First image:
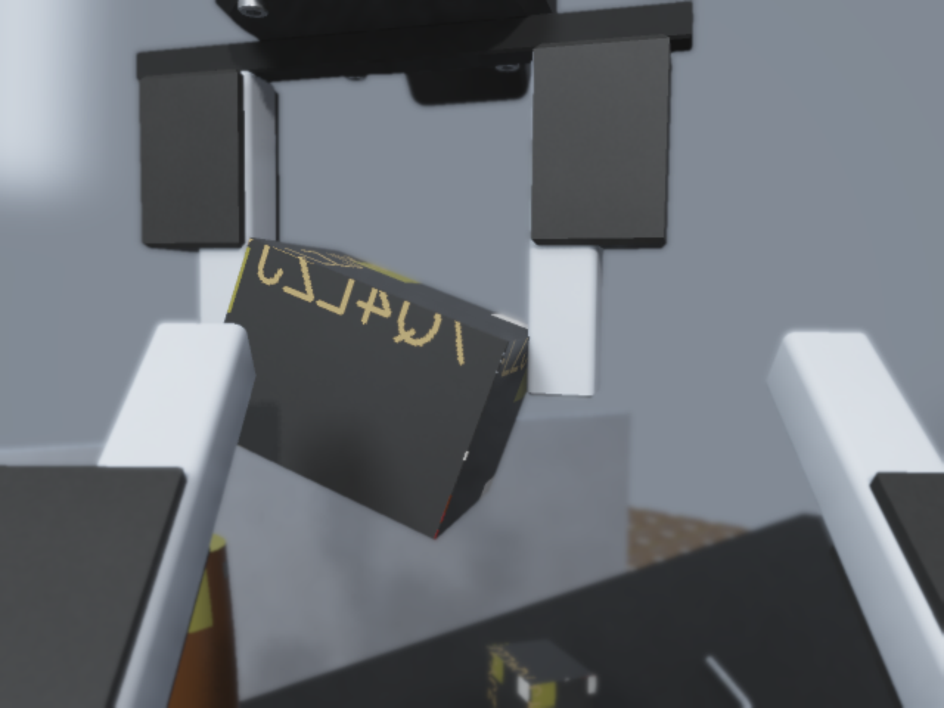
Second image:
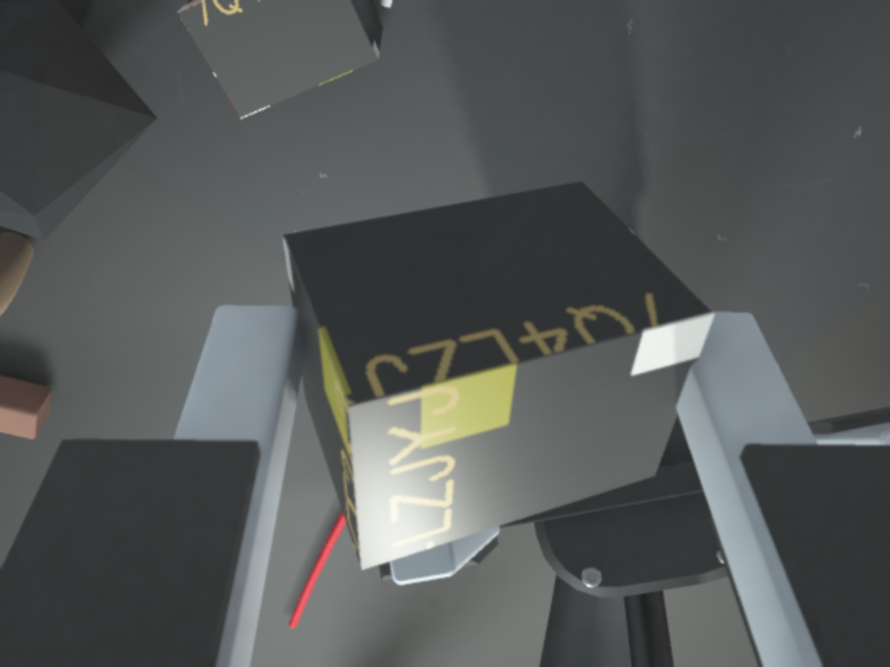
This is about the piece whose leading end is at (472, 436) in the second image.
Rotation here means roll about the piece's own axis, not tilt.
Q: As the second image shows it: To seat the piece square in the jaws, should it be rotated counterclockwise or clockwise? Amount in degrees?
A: Clockwise, 20°
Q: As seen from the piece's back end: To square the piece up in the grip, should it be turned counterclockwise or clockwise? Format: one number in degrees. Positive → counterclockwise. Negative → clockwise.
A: -20
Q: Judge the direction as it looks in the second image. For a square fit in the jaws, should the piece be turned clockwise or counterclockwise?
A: Clockwise
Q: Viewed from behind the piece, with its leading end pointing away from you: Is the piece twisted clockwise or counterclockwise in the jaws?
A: Counterclockwise
